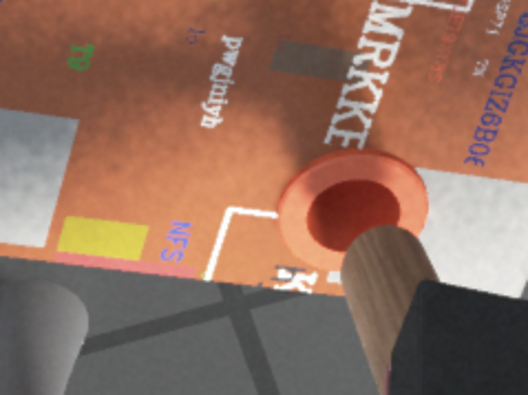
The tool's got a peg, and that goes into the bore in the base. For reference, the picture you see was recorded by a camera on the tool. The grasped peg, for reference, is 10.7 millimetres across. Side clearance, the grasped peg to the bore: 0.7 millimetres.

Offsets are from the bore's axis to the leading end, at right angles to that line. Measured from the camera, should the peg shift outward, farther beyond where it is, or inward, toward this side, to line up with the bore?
Outward

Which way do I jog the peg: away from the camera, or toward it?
away

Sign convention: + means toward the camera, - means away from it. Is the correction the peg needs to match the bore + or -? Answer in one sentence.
The correction is -.

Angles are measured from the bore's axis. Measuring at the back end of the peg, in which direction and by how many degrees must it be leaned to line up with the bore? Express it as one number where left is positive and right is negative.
+7°

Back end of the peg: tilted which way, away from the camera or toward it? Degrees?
Toward the camera, 20°

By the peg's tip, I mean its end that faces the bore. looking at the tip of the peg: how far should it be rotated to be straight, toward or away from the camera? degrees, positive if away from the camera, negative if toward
-20°

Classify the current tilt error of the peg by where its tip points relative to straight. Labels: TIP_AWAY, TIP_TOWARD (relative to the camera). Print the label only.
TIP_AWAY

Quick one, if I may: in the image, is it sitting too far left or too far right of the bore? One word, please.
right

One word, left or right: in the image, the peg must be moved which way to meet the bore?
left

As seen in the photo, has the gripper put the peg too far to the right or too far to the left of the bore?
It has put it too far to the right.
